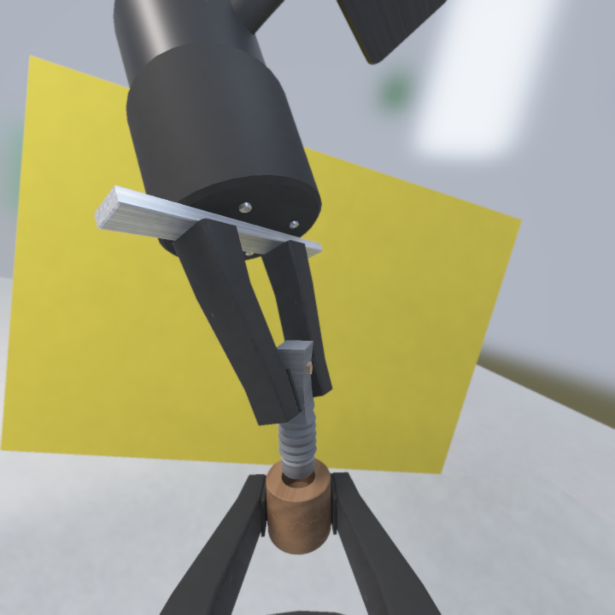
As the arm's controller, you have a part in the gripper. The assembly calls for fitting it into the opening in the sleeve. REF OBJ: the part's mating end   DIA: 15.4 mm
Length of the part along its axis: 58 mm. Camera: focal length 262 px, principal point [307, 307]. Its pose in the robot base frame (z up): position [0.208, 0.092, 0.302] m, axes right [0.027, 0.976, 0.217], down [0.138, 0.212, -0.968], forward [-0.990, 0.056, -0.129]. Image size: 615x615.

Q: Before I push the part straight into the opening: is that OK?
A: Yes. It's lined up and straight, so slide it straight in.

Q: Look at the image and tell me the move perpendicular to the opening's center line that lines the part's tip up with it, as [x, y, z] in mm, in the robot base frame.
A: [-0.1, -0.1, 0.0]

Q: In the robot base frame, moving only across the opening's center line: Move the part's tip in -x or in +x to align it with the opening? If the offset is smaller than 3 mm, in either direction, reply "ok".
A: ok

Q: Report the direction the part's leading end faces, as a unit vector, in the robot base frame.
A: [0.06, 0.24, -0.97]

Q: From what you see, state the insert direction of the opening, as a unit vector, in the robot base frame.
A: [0.06, 0.24, -0.97]
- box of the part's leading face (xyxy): [282, 457, 314, 479]
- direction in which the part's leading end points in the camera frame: [0.03, 1.00, 0.08]
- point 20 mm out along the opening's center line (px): [297, 434]
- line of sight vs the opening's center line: 53 degrees
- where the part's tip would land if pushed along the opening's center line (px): [298, 475]
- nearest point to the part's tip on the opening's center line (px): [298, 467]
